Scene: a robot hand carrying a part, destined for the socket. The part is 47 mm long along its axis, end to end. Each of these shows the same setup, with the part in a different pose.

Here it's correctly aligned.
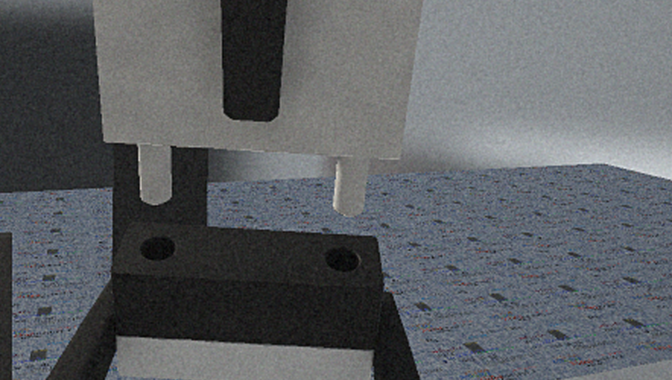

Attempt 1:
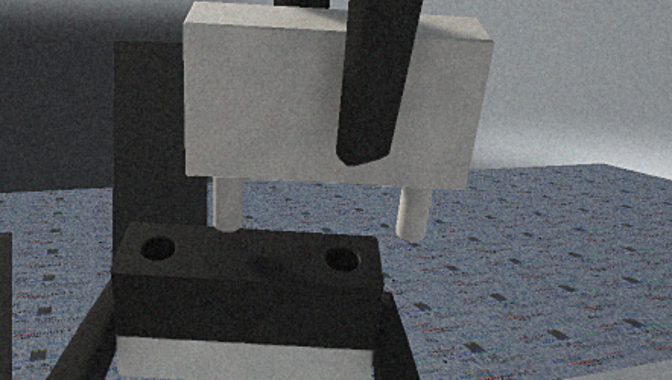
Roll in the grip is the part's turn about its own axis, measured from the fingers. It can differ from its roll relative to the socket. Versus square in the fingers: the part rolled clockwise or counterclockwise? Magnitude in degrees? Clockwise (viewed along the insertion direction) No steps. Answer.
29° clockwise
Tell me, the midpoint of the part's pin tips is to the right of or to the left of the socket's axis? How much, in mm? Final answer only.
14.0 mm right
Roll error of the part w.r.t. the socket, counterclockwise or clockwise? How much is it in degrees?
1° counterclockwise
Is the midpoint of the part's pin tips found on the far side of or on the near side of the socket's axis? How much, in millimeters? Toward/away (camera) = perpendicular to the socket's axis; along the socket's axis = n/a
3.5 mm to the far side
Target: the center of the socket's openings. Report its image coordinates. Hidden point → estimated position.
(250, 253)

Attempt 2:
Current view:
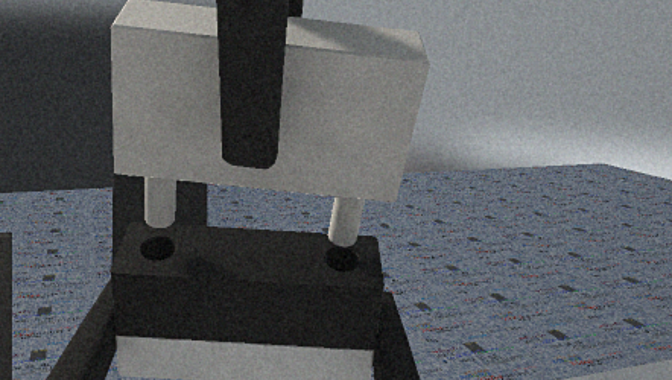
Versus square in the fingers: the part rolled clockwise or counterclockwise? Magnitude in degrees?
8° counterclockwise
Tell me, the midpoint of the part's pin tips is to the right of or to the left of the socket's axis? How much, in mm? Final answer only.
0.0 mm
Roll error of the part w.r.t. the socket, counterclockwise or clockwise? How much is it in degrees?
1° counterclockwise
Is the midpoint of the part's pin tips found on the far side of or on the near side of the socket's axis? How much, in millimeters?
3.2 mm to the far side
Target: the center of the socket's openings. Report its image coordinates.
(250, 253)

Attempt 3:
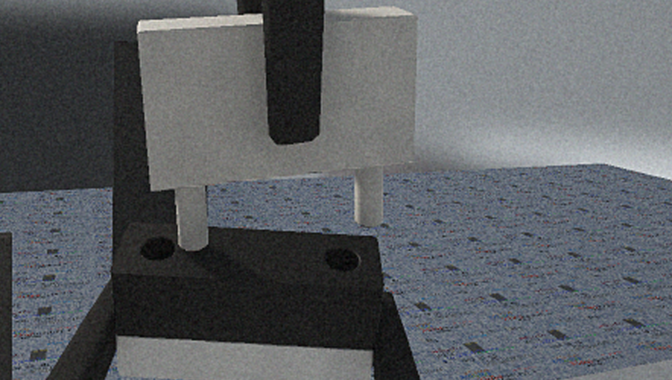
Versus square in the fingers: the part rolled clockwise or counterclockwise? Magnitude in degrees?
5° clockwise
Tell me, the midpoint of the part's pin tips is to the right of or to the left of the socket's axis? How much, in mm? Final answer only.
6.8 mm right
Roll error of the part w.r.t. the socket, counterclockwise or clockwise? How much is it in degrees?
14° counterclockwise
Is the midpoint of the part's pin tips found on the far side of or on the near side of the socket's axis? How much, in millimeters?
5.2 mm to the far side
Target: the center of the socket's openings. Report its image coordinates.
(250, 253)

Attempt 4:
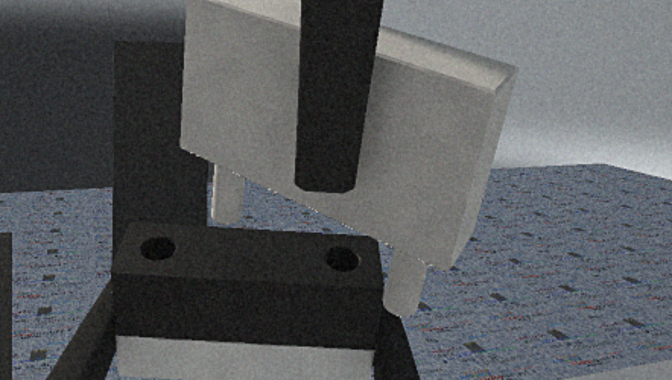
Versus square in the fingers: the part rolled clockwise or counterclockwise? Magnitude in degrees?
31° clockwise
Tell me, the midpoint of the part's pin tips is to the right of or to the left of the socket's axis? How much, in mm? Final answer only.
11.1 mm right
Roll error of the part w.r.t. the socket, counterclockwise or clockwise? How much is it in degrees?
31° clockwise
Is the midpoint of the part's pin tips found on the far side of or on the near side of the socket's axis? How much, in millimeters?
10.2 mm to the near side
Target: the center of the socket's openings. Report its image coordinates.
(250, 253)

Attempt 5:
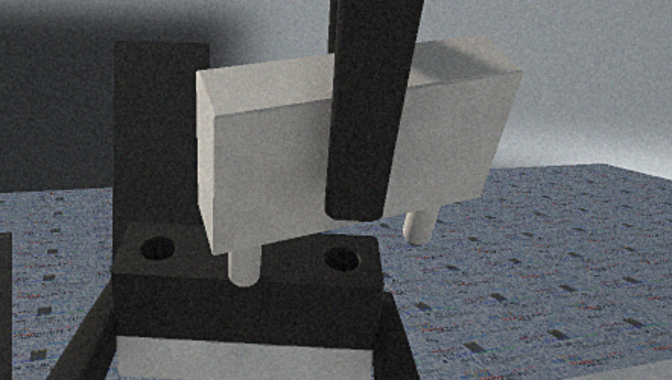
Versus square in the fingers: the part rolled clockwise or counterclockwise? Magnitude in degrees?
21° counterclockwise
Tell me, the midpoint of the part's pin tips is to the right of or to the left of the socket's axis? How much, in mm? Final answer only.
17.3 mm right
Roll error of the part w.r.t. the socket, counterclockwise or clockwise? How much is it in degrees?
21° counterclockwise
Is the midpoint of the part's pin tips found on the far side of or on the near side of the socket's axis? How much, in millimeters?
0.3 mm to the near side
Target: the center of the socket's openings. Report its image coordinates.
(250, 253)

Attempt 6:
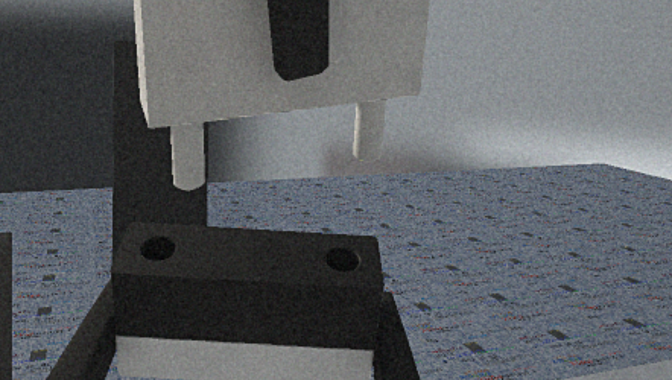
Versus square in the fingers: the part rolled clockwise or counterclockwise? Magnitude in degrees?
3° clockwise
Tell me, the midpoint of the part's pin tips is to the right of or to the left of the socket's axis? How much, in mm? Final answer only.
5.7 mm right
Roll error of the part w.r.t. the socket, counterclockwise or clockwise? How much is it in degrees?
21° counterclockwise
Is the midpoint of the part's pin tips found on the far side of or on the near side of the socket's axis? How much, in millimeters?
5.6 mm to the far side
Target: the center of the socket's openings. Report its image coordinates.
(250, 253)

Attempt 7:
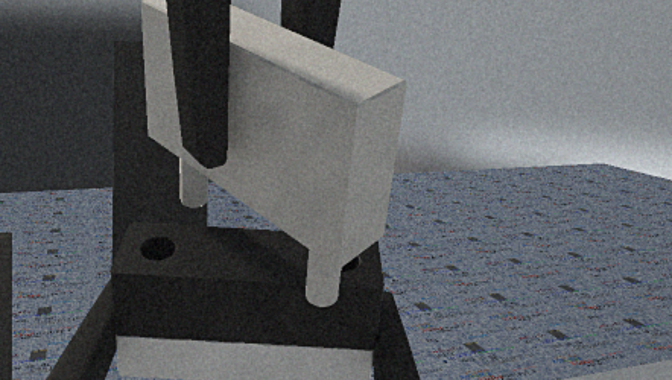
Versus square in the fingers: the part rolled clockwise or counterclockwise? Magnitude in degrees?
12° counterclockwise
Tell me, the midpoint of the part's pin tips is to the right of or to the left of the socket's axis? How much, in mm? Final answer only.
0.3 mm right
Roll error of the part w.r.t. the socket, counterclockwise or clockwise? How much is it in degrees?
43° clockwise
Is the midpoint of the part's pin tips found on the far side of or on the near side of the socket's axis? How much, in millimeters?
0.4 mm to the near side
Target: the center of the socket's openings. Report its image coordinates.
(250, 253)
